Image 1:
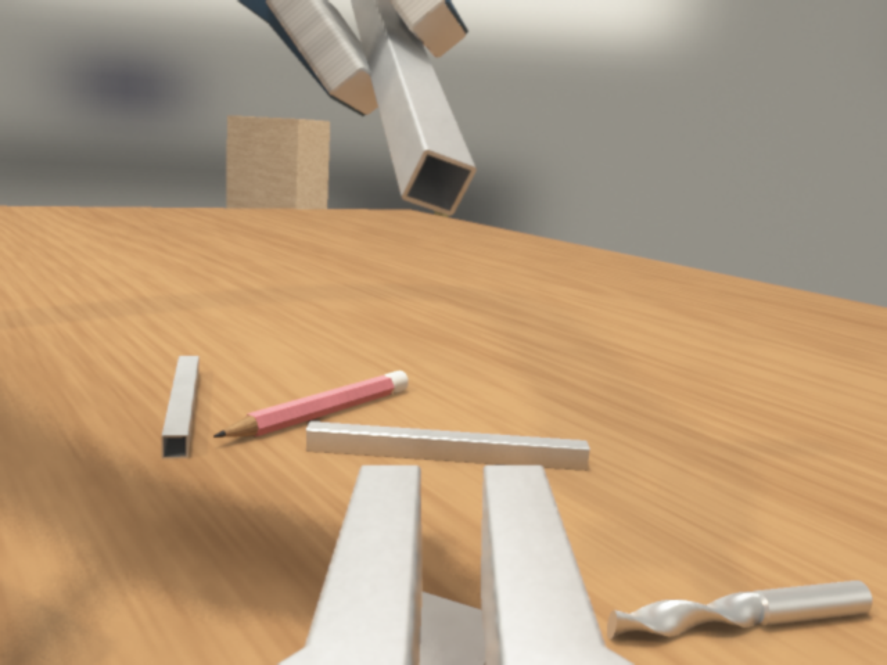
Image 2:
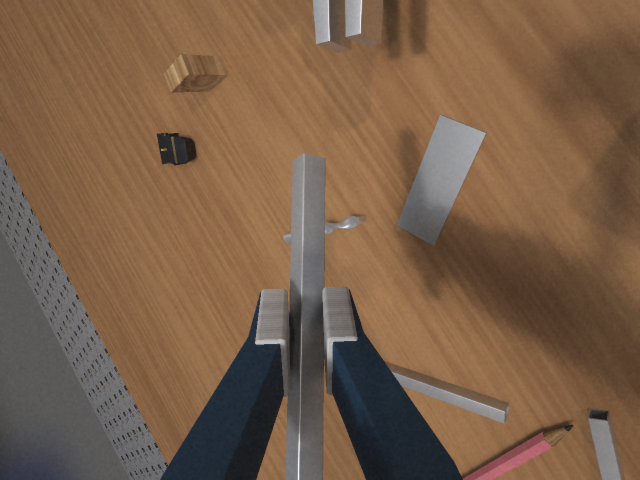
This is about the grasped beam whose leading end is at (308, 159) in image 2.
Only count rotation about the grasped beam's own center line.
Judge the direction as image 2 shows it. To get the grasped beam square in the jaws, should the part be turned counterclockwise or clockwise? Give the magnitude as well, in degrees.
Counterclockwise, 29 deg
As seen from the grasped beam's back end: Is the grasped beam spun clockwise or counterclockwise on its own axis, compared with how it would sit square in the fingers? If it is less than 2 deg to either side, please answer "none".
Clockwise
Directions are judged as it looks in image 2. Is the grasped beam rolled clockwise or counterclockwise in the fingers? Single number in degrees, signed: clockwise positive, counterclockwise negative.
29
